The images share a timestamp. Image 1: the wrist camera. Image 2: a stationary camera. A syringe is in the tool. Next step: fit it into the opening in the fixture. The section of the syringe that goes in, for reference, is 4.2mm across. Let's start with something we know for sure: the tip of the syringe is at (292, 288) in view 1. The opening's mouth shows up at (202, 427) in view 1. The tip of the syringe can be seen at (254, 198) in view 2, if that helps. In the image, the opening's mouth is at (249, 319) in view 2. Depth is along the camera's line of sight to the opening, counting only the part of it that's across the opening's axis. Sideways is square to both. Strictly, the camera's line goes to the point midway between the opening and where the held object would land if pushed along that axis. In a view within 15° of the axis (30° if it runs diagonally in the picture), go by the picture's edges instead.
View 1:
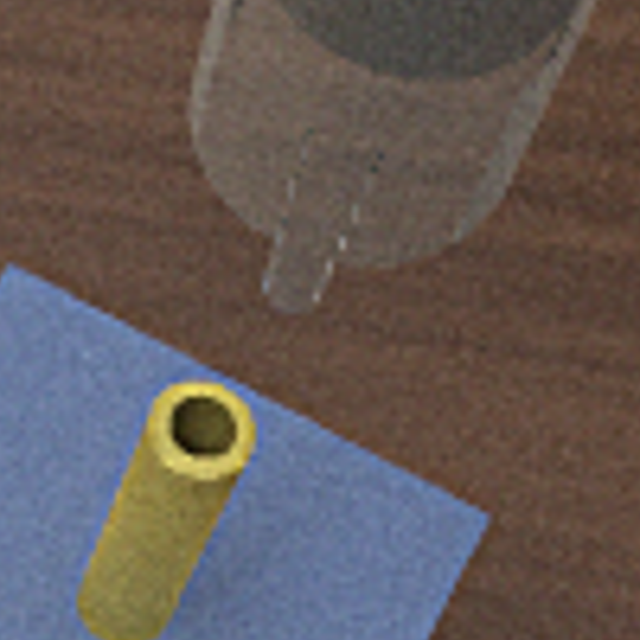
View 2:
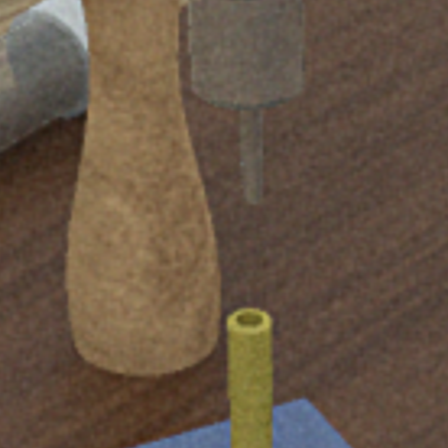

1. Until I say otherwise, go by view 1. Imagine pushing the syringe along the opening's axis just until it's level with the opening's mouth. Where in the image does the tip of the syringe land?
(225, 431)
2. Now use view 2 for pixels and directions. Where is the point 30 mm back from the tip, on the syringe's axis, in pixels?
(246, 25)
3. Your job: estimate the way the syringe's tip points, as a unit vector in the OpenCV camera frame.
[0.00, 0.78, 0.63]
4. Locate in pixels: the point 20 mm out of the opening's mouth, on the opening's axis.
(247, 210)
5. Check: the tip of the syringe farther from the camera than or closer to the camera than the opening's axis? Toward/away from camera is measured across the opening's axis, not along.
Farther
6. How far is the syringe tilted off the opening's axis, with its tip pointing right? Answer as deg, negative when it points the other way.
1
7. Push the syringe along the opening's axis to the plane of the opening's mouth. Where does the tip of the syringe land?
(256, 316)
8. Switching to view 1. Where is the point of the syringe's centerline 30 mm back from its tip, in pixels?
(387, 27)
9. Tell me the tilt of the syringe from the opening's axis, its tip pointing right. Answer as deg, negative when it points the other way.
2
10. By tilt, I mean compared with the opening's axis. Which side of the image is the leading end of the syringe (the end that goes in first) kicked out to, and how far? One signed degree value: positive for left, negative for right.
-2°
